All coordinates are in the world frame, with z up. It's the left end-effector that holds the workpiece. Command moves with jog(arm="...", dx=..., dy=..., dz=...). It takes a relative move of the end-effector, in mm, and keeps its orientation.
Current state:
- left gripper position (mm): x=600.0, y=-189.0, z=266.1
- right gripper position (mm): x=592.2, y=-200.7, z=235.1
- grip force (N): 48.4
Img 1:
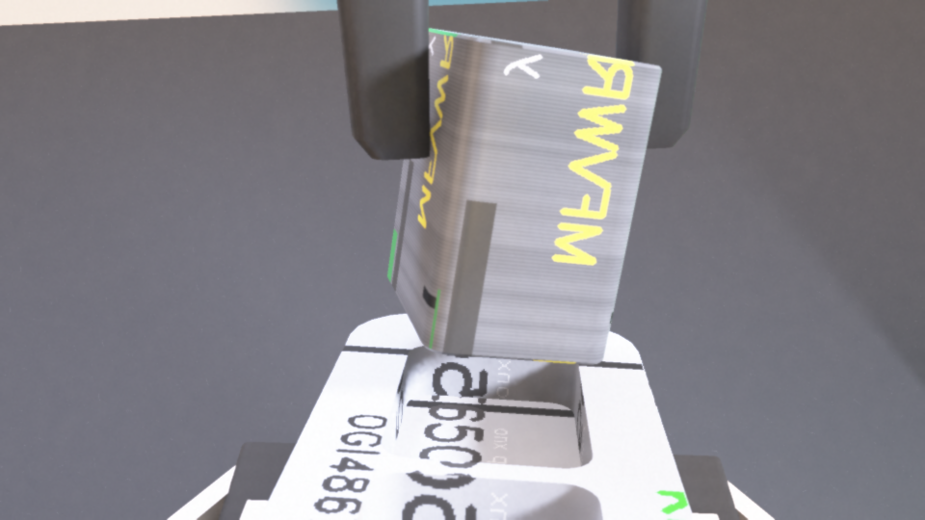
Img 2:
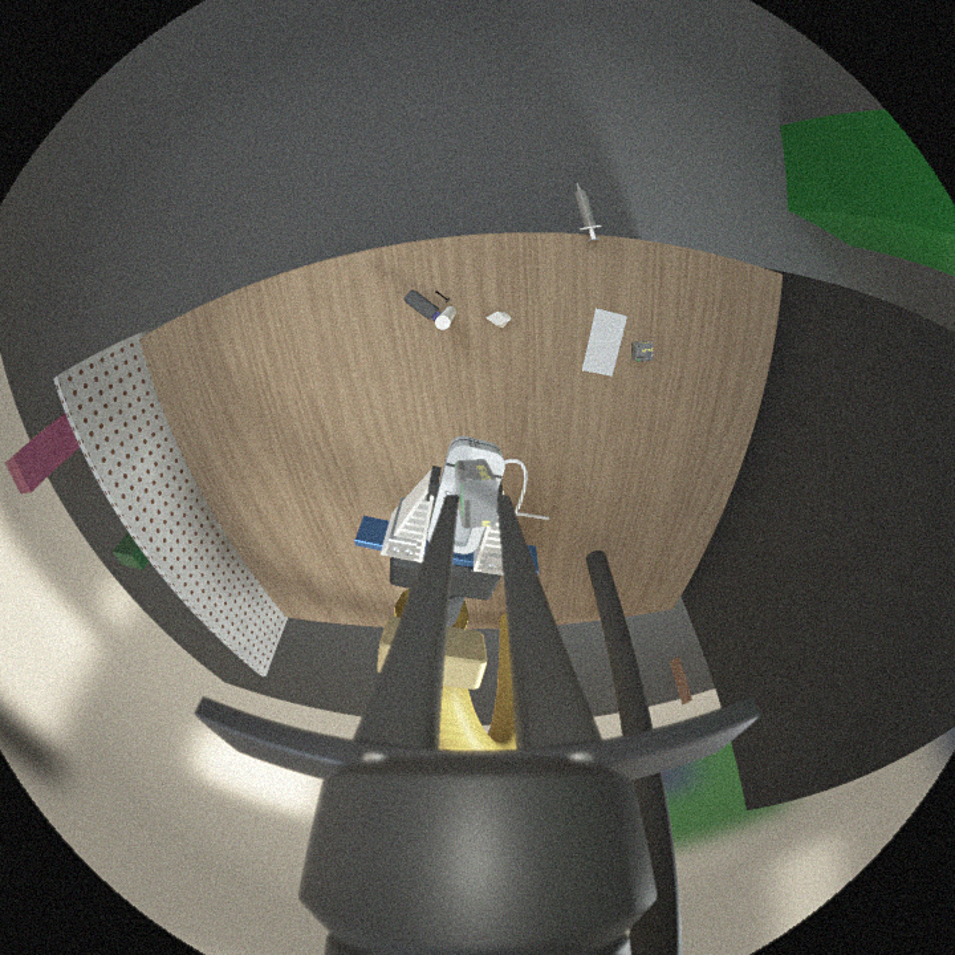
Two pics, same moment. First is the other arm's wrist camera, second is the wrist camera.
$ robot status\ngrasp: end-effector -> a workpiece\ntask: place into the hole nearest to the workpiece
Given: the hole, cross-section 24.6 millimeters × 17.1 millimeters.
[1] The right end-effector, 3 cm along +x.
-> jog(arm="right", dx=30.0, dy=0.0, dz=0.0)
